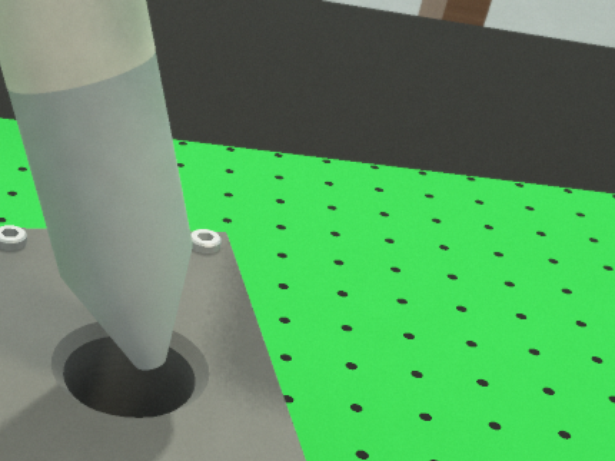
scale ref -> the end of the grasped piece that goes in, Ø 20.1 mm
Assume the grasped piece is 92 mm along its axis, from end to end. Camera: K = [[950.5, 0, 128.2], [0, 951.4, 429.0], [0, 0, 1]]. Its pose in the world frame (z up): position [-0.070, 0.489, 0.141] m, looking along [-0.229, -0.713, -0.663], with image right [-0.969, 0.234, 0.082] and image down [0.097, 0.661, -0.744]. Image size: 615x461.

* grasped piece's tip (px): (150, 361)
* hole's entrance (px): (130, 365)
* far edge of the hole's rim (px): (135, 326)
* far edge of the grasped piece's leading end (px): (151, 353)
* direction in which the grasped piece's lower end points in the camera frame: [0.21, 0.81, 0.54]
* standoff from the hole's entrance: 3.0 mm
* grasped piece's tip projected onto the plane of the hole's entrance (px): (148, 376)
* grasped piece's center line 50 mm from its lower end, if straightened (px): (189, 39)
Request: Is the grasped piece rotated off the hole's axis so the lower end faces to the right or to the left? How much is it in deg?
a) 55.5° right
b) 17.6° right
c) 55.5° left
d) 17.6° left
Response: b
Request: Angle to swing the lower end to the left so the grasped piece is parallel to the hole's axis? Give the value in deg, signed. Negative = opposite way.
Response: +17.6
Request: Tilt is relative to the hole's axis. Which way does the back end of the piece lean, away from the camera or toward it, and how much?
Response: Away from the camera, 6.6 degrees.
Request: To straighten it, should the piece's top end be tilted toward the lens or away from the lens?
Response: Toward the lens, 6.6 degrees.
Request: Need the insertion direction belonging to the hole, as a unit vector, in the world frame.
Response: [0.00, 0.00, -1.00]
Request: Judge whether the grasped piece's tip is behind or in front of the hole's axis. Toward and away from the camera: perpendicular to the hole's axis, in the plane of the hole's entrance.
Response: in front
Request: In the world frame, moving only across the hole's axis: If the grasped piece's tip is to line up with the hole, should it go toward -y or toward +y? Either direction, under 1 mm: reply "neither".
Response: -y
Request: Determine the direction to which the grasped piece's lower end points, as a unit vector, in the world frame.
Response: [-0.25, 0.20, -0.95]
